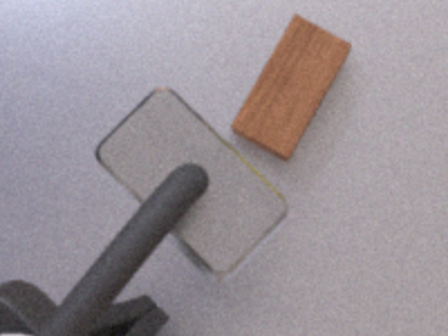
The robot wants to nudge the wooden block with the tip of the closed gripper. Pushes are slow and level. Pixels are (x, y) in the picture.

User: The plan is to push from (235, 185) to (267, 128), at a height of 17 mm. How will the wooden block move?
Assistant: It slides along with almost no turn.
